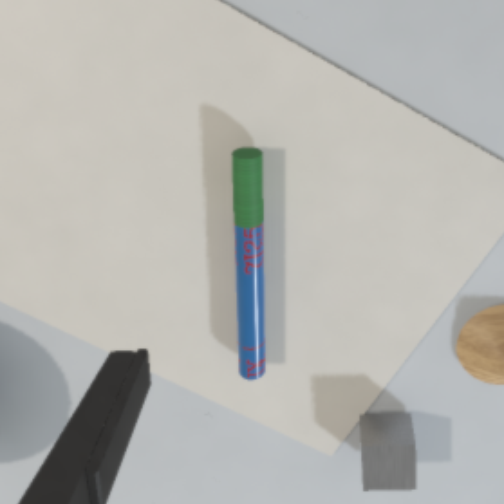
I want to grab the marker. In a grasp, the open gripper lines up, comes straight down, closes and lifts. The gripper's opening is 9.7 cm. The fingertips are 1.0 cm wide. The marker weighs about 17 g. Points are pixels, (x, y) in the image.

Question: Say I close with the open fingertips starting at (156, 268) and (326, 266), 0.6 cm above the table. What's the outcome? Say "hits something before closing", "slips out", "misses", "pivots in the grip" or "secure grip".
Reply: secure grip
